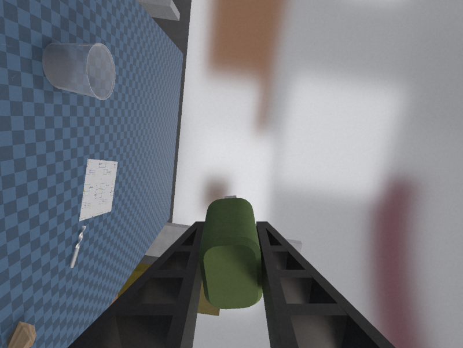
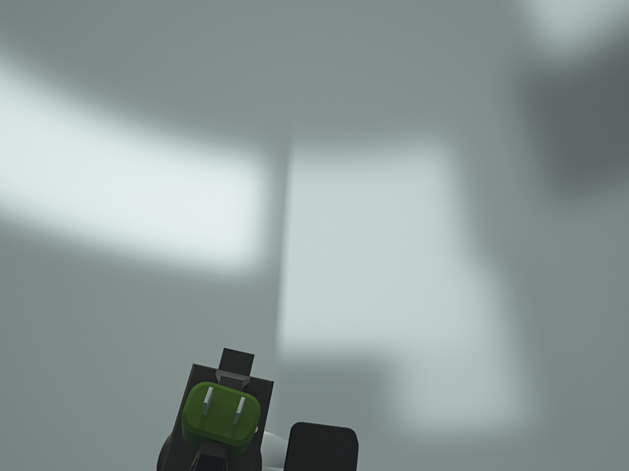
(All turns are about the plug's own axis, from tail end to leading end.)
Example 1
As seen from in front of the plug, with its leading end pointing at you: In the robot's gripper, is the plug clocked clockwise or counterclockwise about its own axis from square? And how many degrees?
4.9° clockwise
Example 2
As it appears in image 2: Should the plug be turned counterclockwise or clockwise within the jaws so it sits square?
Counterclockwise
